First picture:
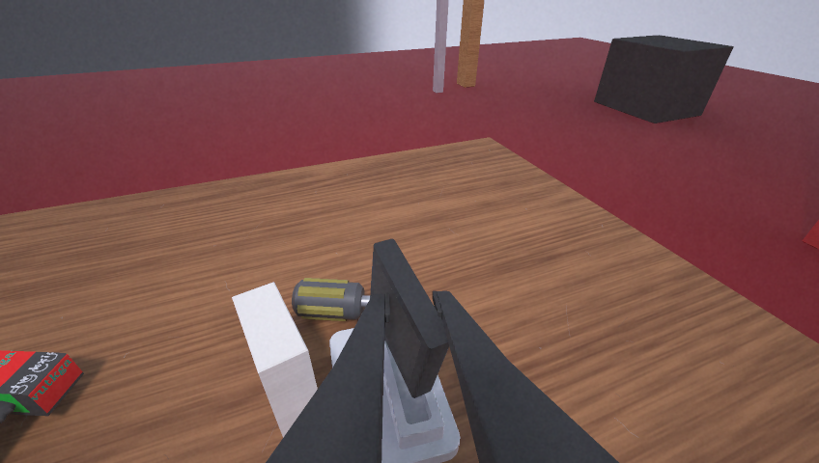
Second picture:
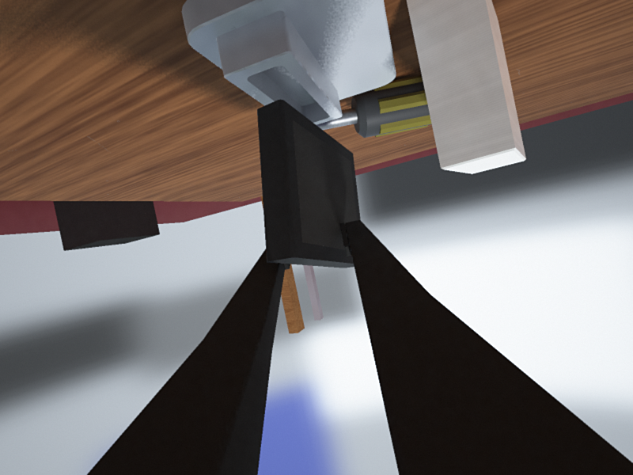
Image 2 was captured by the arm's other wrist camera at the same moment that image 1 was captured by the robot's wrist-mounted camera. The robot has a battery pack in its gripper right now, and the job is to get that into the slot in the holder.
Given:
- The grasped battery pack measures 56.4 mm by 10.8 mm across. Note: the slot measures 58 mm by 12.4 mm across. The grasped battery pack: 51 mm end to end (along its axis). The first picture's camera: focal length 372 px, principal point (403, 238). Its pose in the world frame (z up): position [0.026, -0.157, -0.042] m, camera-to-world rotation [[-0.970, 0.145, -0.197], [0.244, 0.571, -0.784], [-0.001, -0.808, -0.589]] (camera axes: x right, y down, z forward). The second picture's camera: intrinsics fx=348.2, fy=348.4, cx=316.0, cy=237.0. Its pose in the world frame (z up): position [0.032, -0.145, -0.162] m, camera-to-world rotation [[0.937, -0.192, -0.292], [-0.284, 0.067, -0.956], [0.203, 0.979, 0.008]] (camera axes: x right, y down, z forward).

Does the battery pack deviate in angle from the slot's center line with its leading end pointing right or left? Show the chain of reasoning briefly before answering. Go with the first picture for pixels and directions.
Leading end at (398, 344)
50 mm back along its center line: (409, 288)
If it were straight, that would be at (397, 271)
The difference has a component of 11.8 px right
At about 2.32 px/mm, that's 11.8 / 2.32 = 5.1 mm
Its tail end leans asin(5.1 / 50) = 6° that way, so its leading end points left
Answer: left
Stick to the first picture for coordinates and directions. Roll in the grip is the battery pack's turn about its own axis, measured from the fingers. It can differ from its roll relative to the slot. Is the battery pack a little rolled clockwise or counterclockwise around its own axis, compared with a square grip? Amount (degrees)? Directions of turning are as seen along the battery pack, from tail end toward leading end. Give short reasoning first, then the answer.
Across its leading end, its midline runs from (388, 347) to (407, 340)
Square in the fingers, that would run from (387, 343) to (408, 344)
So it's rolled about 23° counterclockwise
Answer: counterclockwise, 23°
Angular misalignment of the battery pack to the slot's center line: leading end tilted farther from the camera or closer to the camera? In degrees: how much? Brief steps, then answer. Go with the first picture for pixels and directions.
If it were straight, the battery pack would be seen about 38° from end-on
It's seen about 28° from end-on
Its tail end leans 38 - 28 = 10° closer to the camera, so its leading end points farther from the camera
Answer: farther, 10°
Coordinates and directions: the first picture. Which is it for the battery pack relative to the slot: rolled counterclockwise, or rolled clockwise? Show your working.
Across its leading end, its midline runs from (388, 347) to (407, 340)
Matched to the slot, that would run from (388, 345) to (408, 342)
So it's rolled about 12° counterclockwise
Answer: counterclockwise
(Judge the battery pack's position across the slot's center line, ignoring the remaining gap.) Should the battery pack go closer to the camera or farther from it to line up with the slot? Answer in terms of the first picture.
Closer
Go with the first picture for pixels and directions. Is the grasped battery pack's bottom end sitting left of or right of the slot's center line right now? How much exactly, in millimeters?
left, 3.3 mm
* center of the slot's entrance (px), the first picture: (404, 369)
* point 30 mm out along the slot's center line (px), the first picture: (404, 331)
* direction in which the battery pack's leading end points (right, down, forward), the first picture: [-0.10, 0.68, 0.73]
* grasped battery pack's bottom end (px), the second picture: (312, 135)
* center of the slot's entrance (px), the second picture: (296, 101)
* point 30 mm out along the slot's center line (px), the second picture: (312, 180)
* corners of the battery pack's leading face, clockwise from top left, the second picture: (254, 109), (281, 98), (354, 154), (333, 160)
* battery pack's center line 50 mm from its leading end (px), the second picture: (324, 262)
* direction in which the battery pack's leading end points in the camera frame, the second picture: [-0.09, -0.98, 0.17]
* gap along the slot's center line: 11.7 mm
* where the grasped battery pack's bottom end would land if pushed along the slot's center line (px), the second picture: (306, 106)
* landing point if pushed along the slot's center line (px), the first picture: (398, 357)
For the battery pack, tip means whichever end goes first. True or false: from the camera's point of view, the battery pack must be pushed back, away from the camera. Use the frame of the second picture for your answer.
False
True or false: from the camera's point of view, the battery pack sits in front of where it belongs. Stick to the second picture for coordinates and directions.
False
